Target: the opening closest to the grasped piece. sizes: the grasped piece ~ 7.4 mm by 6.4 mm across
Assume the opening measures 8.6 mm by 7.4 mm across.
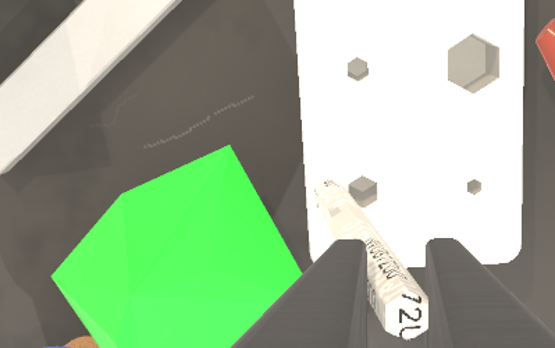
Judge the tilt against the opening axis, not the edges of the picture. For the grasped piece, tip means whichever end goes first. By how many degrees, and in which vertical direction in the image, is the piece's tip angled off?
2° up
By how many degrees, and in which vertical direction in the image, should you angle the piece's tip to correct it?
2° down
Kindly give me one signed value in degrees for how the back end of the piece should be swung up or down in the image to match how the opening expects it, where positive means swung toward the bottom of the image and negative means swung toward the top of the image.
-2°
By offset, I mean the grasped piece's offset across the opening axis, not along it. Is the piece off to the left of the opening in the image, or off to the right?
It's off to the left.
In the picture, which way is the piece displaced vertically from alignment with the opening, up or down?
Up
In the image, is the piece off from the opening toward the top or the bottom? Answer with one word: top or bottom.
top
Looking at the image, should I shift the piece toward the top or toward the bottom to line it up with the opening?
Shift it toward the bottom of the image.
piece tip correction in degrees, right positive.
9
